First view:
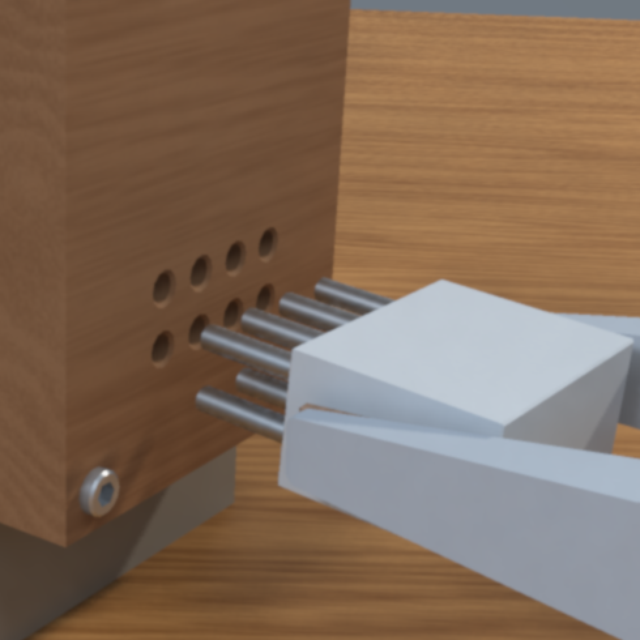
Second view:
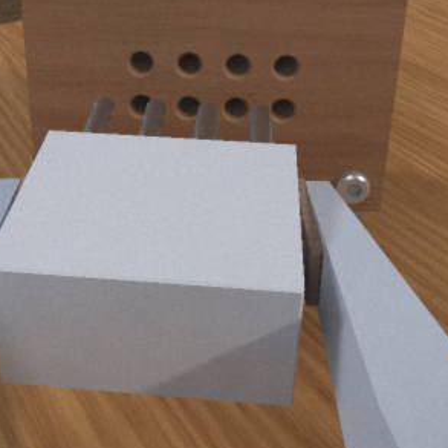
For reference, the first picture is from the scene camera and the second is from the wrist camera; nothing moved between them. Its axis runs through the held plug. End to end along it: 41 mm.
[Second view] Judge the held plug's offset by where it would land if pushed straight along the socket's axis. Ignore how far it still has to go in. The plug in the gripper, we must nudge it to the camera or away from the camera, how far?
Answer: To the camera, 3 mm.
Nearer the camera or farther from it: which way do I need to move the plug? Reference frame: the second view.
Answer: Nearer the camera.
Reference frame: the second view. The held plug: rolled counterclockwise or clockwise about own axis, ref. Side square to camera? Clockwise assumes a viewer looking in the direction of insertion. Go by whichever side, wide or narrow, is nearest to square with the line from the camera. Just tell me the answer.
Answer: Counterclockwise
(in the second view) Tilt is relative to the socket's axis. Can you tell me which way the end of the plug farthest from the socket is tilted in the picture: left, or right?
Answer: Left
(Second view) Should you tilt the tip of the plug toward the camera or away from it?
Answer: away
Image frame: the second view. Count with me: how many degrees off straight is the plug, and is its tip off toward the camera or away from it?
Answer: 3.0 degrees, toward the camera.
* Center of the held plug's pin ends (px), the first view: [264, 341]
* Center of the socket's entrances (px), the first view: [217, 294]
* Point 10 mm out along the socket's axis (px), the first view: [282, 311]
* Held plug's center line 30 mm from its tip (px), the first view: [475, 417]
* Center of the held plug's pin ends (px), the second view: [182, 131]
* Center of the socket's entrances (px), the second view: [212, 87]
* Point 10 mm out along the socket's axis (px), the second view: [212, 116]
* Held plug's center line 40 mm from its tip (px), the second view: [143, 333]
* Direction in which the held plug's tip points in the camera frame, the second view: [0.09, -0.43, 0.90]
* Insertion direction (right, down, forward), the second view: [0.03, -0.39, 0.92]
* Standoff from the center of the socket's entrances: 10 mm
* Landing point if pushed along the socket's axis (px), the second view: [184, 101]
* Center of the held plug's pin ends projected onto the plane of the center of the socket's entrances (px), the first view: [196, 323]
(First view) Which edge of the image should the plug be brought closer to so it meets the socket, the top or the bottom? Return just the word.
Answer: top
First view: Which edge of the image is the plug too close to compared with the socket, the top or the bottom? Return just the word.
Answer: bottom
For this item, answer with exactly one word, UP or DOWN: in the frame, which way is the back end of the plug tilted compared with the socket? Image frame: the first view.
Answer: DOWN
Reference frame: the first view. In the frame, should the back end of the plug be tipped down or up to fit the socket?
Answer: up
